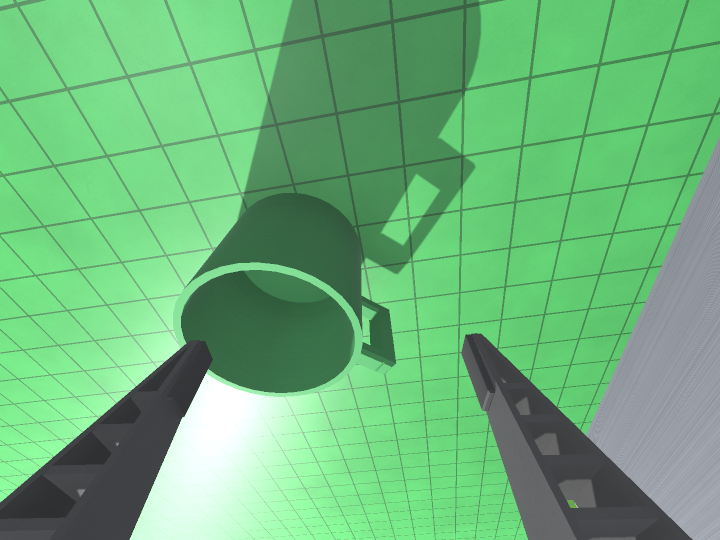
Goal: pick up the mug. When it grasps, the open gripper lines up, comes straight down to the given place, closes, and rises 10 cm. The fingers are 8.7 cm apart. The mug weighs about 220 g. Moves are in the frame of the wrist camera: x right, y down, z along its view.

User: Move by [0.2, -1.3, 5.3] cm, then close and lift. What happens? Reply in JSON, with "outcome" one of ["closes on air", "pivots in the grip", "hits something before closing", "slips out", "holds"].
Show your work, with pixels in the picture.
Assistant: Open fingertips: [263, 297] and [431, 293]
Their height above the table: 5.8 cm
Way in: clear.
The fingers overlap it by 2.3 cm from their tips.
Width at the pads: 0.5 cm
Once gripped, the pads press on it about 10° from head-on.
Weight: about 220 g
Center of mass: [297, 286], 3.8 cm horizontally from the middle of where it's gripped
The pads can hold that.
Answer: {"outcome": "holds"}

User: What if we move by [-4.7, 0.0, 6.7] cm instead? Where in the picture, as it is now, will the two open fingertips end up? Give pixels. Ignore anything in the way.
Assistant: [183, 318] and [338, 314]

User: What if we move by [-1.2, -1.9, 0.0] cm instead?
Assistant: [174, 295] and [427, 288]

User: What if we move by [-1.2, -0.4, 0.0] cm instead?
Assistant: [175, 338] and [428, 332]

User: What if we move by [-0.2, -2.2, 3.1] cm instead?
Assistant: [239, 281] and [434, 276]

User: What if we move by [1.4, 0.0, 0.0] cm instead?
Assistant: [250, 349] and [503, 343]

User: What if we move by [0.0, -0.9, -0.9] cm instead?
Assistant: [195, 327] and [472, 320]

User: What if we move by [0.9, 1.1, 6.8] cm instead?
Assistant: [284, 338] and [438, 334]
